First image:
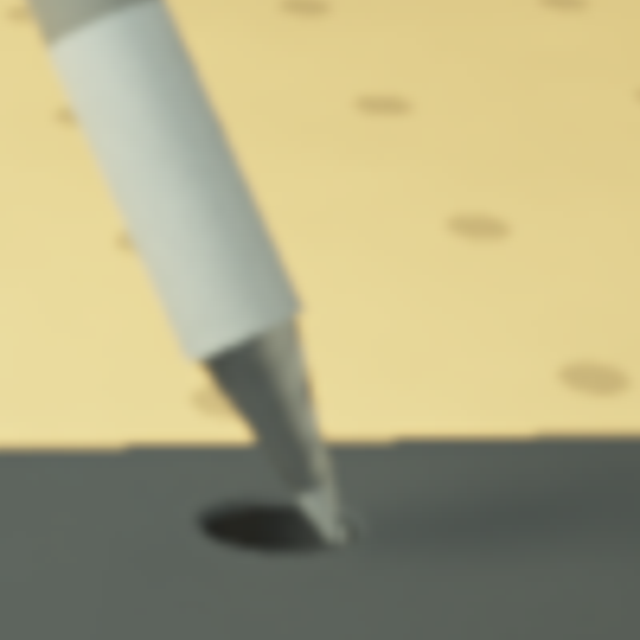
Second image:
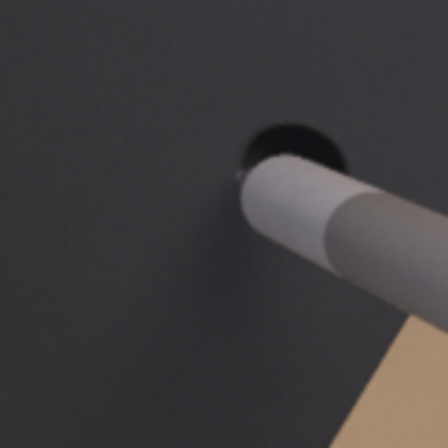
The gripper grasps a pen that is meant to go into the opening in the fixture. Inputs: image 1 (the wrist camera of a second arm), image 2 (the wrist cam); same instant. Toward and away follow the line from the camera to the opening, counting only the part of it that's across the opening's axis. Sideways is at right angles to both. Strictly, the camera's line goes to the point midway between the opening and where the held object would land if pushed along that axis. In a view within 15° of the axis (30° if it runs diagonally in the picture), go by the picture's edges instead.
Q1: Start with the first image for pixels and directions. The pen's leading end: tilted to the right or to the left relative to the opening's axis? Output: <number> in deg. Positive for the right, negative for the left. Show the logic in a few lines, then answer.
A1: Leading end at [337, 540]
30 mm back along its center line: [148, 118]
If it were straight, that would be at [355, 84]
The difference has a component of 208.9 px to the left
At about 15.8 px/mm, that's 208.9 / 15.8 = 13.2 mm
Its back end leans asin(13.2 / 30) = 26° that way, so its leading end points to the right
So: 26
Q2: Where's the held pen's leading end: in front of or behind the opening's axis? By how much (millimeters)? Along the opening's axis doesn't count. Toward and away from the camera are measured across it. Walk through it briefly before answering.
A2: The first image: leading end at [337, 540], opening at [281, 523]
The second image: leading end at [240, 176], opening at [293, 172]
Let g be the gap along the axis, d the offset away from the first image's camera, and s the offset to the right in the first image
s ≈ 3.7 mm
In the first image it looks -1.0 mm out along the axis: 0.94 g + 0.34 d = -1.0
In the second image it looks -4.7 mm across the axis (right is positive): 0.95 d - 0.31 s = -4.7
Solving: g = 0.3 mm, d = -3.7 mm
So: in front, 3.7 mm
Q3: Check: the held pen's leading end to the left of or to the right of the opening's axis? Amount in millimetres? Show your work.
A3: Leading end at [337, 540], opening at [281, 523]
Gap along the axis ≈ 0.4 mm
Pushed straight in, it lands at [337, 545]
Its miss has a component of 56.8 px to the right
Scale that way ≈ 15.2 px/mm
Offset = 56.8 / 15.2 = 3.7 mm
So: right, 3.7 mm
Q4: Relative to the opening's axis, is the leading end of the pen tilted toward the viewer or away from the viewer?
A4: toward
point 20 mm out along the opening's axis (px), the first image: [291, 230]
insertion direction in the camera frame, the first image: [-0.02, 0.95, 0.32]
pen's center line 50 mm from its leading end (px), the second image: [435, 268]
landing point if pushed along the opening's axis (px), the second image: [240, 175]
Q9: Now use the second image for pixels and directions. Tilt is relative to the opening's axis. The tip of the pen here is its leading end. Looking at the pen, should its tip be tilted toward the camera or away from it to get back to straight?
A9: toward
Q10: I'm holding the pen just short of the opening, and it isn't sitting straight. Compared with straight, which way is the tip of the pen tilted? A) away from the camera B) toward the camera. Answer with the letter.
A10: A
